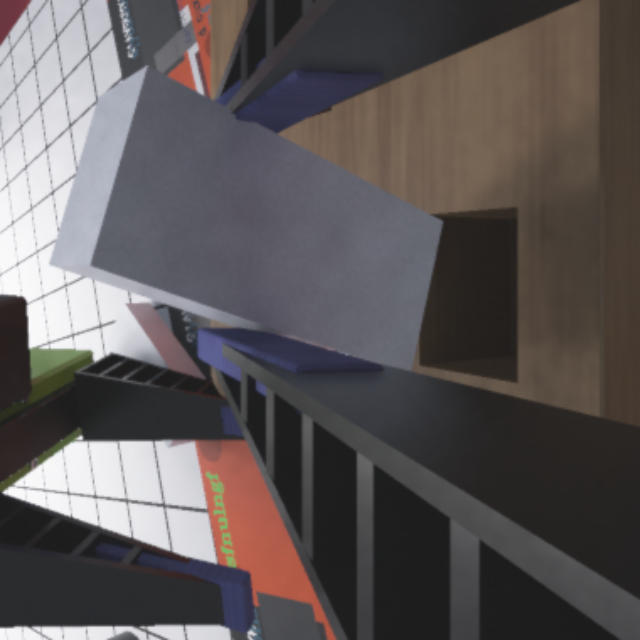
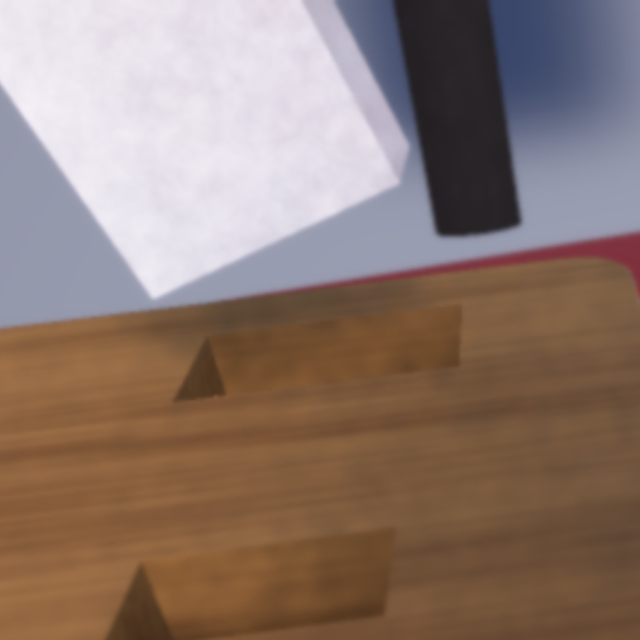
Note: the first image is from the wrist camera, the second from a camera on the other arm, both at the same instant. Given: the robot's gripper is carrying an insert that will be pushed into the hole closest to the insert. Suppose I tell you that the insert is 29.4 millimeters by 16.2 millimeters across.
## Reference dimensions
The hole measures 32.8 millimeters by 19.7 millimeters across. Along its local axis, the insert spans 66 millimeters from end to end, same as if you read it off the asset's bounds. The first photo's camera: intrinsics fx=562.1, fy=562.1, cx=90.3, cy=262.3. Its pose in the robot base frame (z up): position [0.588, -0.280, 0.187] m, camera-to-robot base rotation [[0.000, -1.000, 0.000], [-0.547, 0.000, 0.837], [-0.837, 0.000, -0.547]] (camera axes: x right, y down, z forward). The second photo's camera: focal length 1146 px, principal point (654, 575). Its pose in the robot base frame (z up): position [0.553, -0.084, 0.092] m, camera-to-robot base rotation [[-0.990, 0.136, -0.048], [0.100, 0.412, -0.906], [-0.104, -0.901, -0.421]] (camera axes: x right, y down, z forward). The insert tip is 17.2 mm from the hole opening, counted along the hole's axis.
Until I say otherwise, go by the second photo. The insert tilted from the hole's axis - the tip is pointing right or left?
Right
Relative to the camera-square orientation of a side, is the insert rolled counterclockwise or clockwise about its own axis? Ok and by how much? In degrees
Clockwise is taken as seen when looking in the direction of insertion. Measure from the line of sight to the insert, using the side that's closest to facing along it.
16° clockwise
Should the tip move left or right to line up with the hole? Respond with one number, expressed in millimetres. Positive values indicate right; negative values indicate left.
1
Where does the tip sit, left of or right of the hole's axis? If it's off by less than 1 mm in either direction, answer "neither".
neither
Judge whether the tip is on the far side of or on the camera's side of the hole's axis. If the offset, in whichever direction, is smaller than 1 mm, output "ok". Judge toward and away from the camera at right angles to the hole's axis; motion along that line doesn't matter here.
Camera's side
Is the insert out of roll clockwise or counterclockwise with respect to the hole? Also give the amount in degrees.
0°
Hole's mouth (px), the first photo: (464, 292)
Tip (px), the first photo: (387, 294)
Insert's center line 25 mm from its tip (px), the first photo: (294, 255)
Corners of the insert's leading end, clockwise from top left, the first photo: (368, 226), (443, 221), (410, 375), (337, 361)
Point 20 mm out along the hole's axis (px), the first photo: (394, 294)
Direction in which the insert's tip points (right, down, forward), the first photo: [0.87, 0.30, 0.39]
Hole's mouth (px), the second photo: (326, 350)
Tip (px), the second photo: (286, 219)
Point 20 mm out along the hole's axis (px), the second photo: (282, 184)
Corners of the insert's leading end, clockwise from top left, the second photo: (187, 251), (409, 146), (399, 183), (153, 298)
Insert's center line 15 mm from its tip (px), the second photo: (205, 87)
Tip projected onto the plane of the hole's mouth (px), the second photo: (325, 362)
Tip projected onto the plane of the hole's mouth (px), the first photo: (446, 292)
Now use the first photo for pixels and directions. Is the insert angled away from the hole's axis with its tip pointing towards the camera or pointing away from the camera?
Away
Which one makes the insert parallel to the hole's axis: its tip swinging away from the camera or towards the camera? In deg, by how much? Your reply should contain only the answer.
2° towards
